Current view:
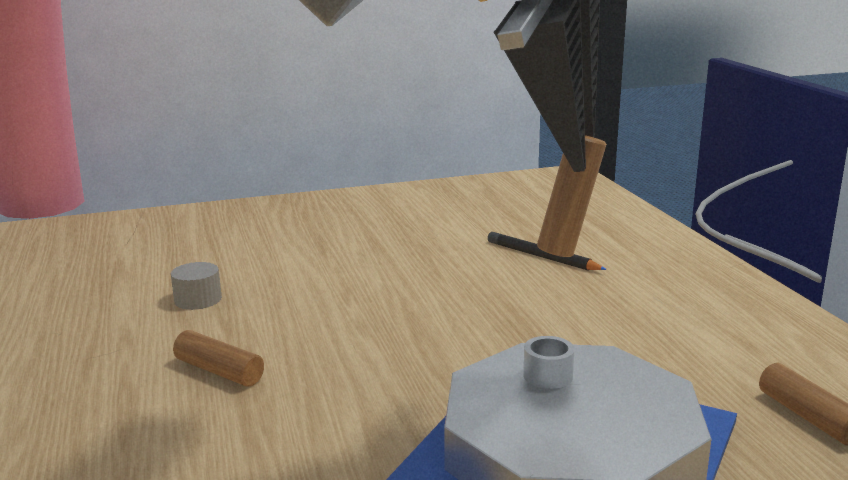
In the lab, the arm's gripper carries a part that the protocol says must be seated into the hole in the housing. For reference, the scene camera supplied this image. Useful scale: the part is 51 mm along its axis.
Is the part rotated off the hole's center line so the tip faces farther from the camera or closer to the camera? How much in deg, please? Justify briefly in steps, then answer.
If it were straight, the part would be seen about 68° from end-on
It's seen about 78° from end-on
Its upper end leans 78 - 68 = 10° farther from the camera, so its tip points closer to the camera
So: 10 degrees closer
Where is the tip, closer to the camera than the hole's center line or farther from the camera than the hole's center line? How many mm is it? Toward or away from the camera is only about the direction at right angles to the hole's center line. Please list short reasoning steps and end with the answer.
Tip at (554, 251), hole at (549, 347)
Gap along the axis ≈ 43.5 mm
Pushed straight in, it lands at (550, 340)
Its miss has a component of 7.5 px farther from the camera
Scale that way ≈ 1.04 px/mm
Offset = 7.5 / 1.04 = 7.2 mm
So: 7.2 mm farther
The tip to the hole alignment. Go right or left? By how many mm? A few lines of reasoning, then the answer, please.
Tip at (554, 251), hole at (549, 347)
Gap along the axis ≈ 43.5 mm
Pushed straight in, it lands at (550, 340)
Its miss has a component of 1.0 px right
Scale that way ≈ 2.24 px/mm
Offset = 1.0 / 2.24 = 0.4 mm
So: 0.4 mm left
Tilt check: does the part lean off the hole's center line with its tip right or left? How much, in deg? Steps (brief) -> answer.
Tip at (554, 251)
50 mm back along its center line: (587, 140)
If it were straight, that would be at (559, 139)
The difference has a component of 27.7 px right
At about 2.41 px/mm, that's 27.7 / 2.41 = 11.5 mm
Its upper end leans asin(11.5 / 50) = 13° that way, so its tip points left
So: 13 degrees left
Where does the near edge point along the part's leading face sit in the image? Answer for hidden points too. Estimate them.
(555, 255)
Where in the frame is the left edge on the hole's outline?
(530, 346)
